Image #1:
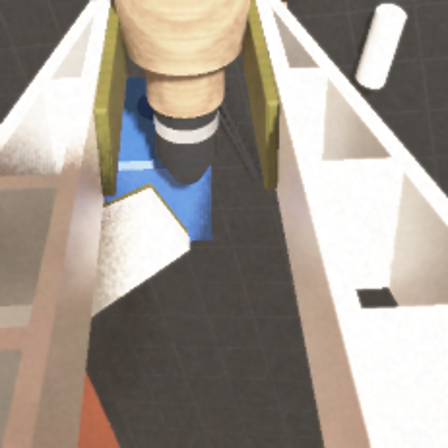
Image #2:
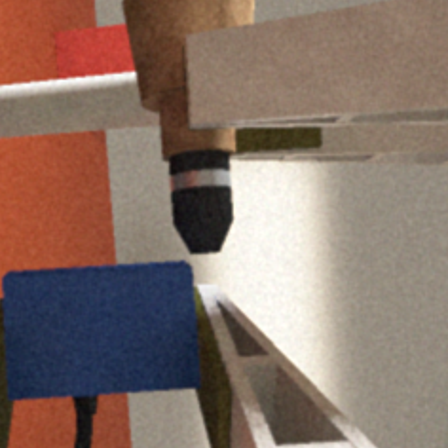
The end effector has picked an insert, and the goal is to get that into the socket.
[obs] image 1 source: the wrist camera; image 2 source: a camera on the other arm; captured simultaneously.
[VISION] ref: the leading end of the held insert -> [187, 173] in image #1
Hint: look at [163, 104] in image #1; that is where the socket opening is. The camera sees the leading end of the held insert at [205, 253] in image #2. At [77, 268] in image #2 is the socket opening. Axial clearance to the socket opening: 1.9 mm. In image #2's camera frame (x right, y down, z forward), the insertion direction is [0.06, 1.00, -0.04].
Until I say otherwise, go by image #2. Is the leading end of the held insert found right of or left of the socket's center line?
right
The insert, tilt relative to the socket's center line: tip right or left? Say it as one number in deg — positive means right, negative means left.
0.1
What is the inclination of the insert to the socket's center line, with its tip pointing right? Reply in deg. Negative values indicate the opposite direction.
0.1
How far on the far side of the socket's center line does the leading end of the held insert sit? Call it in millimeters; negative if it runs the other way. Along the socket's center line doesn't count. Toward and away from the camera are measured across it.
7.7
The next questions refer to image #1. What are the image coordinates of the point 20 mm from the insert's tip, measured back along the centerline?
[185, 100]
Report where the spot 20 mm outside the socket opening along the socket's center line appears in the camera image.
[159, 38]
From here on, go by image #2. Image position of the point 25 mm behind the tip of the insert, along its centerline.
[197, 141]
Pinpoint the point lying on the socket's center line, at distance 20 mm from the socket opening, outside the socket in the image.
[72, 175]
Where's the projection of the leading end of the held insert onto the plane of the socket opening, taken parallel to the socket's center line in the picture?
[206, 261]
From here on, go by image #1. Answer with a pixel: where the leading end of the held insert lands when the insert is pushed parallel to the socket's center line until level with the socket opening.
[188, 180]
